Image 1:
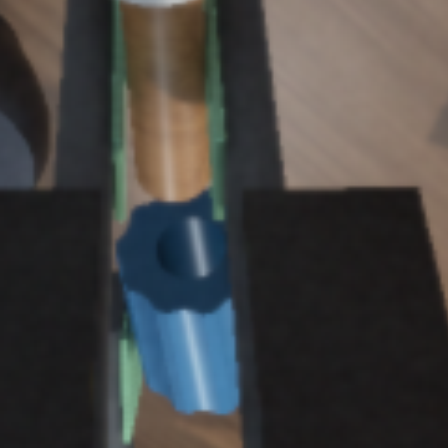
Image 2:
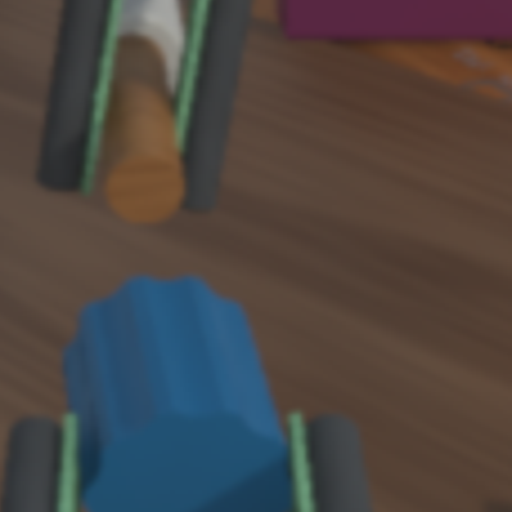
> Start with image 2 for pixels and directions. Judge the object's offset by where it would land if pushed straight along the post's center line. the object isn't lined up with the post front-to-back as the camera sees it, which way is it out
back, away from the camera
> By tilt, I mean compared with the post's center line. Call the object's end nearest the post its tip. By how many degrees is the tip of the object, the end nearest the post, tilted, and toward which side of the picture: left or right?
4° to the left
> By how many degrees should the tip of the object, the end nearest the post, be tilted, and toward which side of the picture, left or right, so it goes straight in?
4° to the right
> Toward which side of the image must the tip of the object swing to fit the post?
Right
